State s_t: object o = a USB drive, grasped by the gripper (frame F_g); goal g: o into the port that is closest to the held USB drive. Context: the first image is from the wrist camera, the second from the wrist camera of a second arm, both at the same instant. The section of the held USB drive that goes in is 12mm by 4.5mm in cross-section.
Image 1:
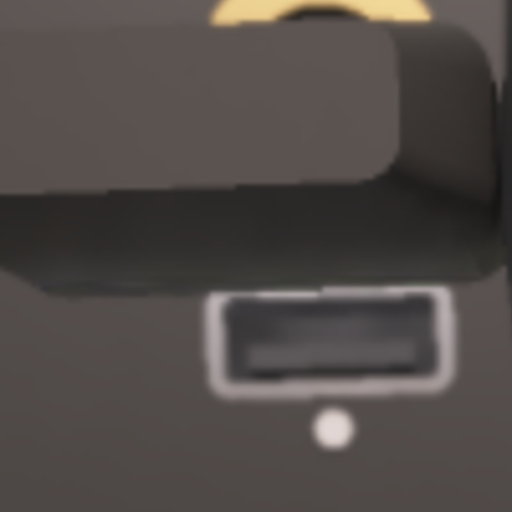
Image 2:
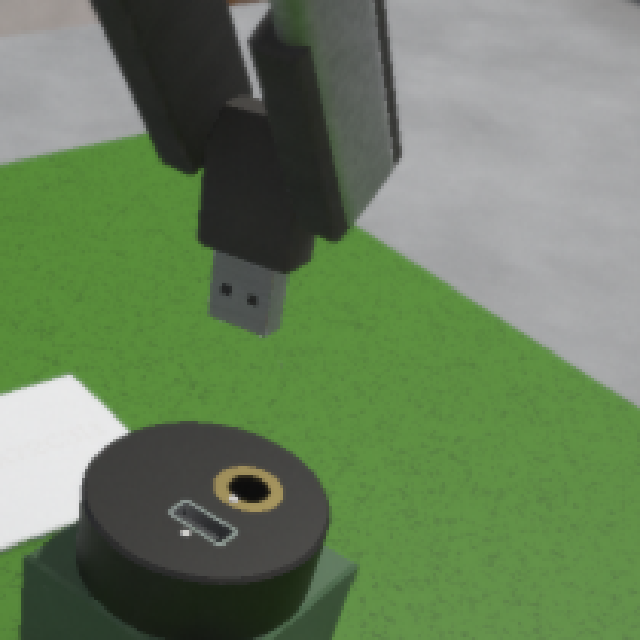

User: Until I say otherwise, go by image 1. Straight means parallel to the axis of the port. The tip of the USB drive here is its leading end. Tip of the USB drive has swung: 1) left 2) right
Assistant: 2
